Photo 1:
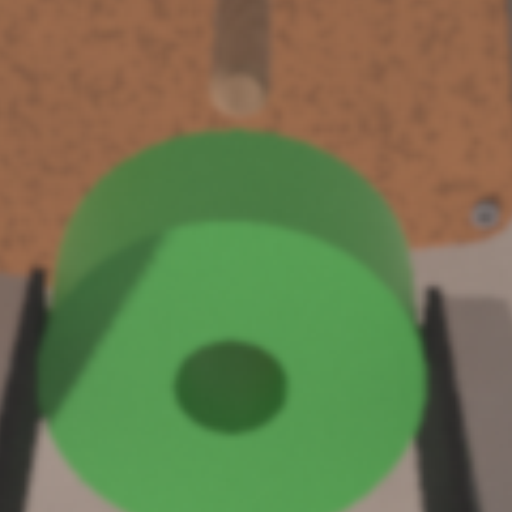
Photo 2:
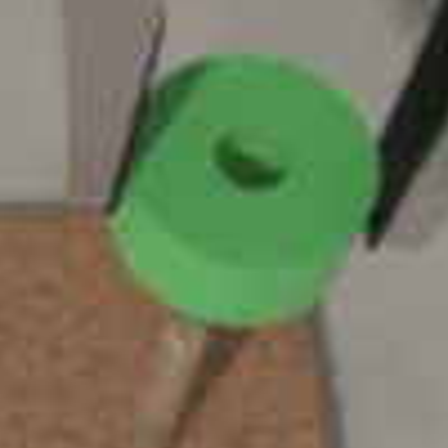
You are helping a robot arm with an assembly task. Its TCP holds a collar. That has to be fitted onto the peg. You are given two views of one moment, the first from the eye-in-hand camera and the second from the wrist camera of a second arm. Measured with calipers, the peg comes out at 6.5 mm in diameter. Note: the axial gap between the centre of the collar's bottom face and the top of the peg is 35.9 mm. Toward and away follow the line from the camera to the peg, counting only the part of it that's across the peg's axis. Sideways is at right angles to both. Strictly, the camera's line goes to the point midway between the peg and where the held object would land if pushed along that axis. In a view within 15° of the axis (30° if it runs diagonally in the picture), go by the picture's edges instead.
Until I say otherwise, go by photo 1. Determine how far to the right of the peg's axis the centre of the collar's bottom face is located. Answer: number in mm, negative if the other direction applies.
0
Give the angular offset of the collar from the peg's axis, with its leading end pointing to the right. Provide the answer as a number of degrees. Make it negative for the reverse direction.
0
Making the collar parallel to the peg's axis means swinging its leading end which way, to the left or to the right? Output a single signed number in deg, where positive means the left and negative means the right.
0
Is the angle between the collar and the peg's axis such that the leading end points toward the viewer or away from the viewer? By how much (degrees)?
0°
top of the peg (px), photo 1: (240, 94)
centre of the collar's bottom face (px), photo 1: (234, 284)
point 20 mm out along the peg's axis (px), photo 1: (237, 187)
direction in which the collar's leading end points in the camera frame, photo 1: [0.01, -0.46, 0.89]
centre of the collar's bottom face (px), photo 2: (230, 218)
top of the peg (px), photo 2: (188, 329)
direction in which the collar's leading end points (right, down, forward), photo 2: [0.01, 0.49, 0.87]
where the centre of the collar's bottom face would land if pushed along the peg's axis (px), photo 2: (188, 334)
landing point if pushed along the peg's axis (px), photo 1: (239, 101)
